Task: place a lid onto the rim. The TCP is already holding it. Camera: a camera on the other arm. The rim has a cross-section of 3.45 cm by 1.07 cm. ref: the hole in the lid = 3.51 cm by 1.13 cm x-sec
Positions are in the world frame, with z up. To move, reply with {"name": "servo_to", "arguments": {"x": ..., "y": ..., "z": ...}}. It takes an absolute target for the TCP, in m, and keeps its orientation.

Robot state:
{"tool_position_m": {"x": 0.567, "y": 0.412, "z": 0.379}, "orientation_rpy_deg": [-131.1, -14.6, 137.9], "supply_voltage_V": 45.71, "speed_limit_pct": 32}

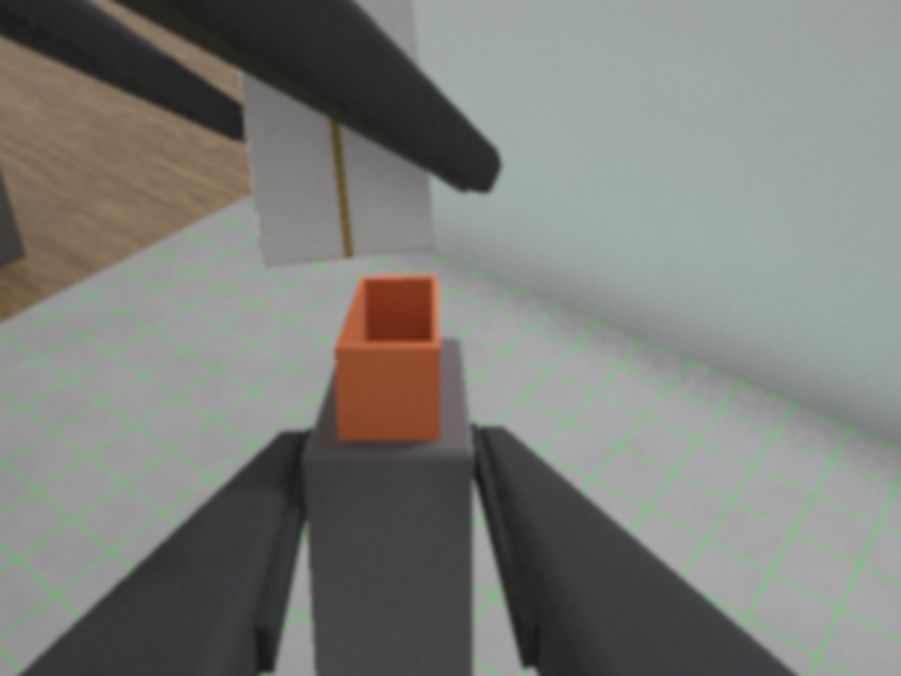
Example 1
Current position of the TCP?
{"x": 0.567, "y": 0.412, "z": 0.379}
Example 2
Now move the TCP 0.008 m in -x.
{"name": "servo_to", "arguments": {"x": 0.559, "y": 0.412, "z": 0.379}}
